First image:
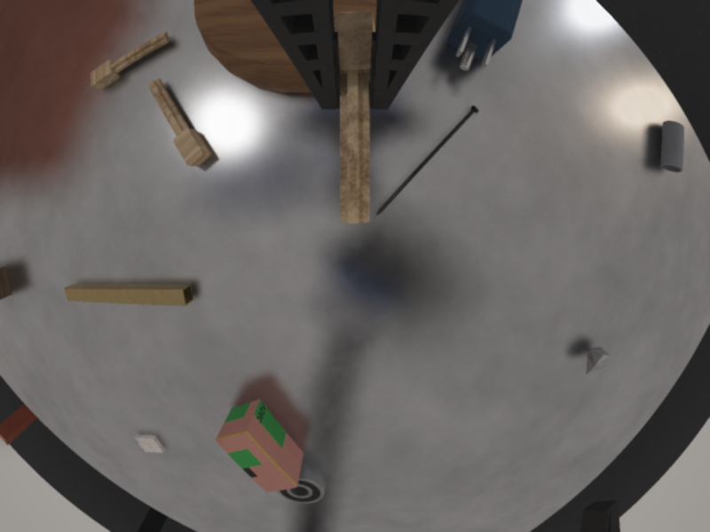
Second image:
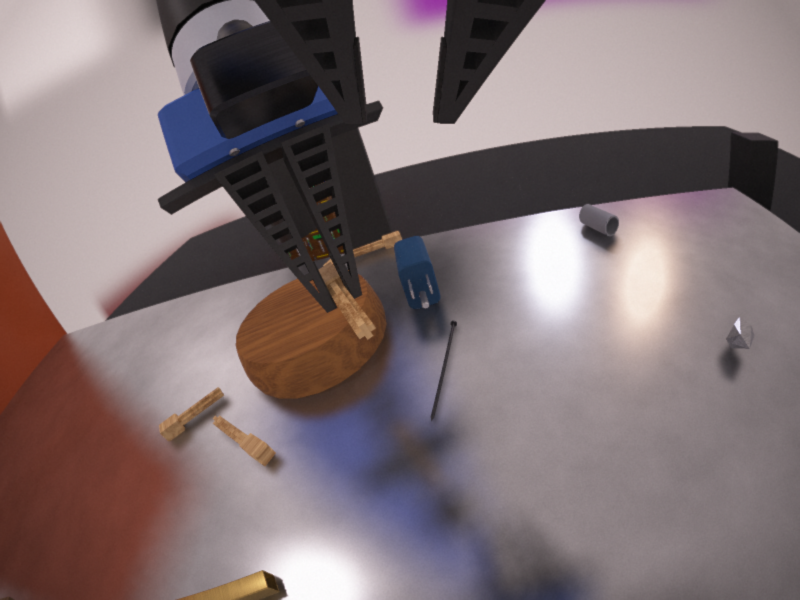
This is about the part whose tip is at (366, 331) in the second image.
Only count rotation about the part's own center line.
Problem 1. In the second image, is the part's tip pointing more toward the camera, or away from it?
Toward
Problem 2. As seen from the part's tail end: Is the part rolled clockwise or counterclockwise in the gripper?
Clockwise
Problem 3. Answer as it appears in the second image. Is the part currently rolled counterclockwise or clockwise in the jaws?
Counterclockwise
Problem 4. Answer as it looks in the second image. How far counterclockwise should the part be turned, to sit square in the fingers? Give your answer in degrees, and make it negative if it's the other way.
-8
